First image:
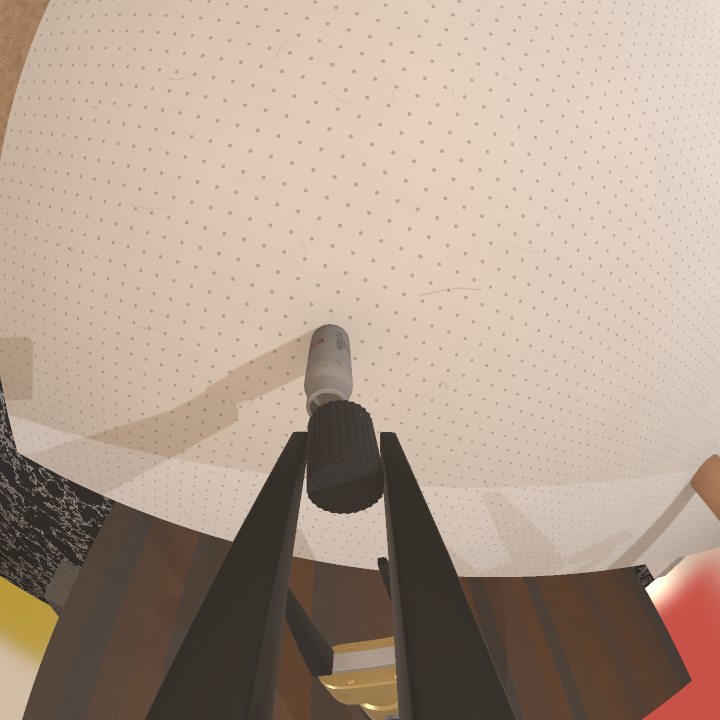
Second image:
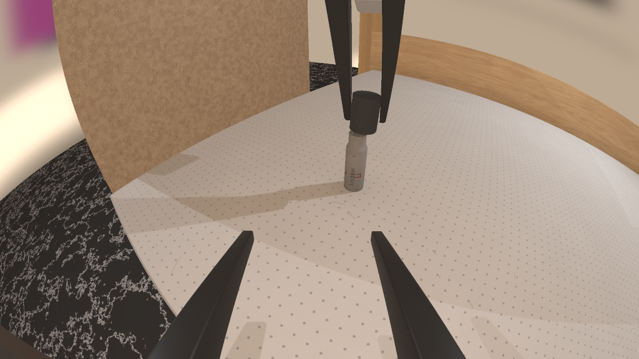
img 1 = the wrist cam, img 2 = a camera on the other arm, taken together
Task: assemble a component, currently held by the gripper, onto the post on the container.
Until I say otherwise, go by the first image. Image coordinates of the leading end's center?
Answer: x=340, y=426
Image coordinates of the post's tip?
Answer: x=327, y=407
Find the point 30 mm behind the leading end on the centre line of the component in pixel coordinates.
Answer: x=346, y=489
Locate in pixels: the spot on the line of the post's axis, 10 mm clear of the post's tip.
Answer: x=327, y=424
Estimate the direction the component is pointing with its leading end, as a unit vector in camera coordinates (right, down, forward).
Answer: [-0.09, -0.43, 0.90]
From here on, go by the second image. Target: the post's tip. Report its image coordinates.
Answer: x=357, y=132
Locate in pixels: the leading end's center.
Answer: x=362, y=128
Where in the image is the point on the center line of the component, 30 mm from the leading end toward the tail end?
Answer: x=367, y=95
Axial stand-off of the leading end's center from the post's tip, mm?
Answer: 6.4 mm
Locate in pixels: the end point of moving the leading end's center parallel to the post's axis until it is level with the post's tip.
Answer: x=362, y=135
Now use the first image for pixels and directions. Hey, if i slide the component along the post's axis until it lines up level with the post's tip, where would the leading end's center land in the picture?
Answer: x=340, y=416
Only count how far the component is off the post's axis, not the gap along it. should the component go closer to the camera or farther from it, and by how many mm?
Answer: closer to the camera, 3.8 mm
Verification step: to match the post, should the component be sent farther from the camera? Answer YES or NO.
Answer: NO
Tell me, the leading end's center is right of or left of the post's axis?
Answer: Right
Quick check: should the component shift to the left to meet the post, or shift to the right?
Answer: It should shift to the left.
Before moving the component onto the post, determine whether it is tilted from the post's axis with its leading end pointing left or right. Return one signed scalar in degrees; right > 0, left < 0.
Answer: -3
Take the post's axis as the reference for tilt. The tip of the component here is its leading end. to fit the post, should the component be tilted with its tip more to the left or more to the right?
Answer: right
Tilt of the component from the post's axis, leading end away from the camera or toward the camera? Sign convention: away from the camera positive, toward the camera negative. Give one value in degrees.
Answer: 0
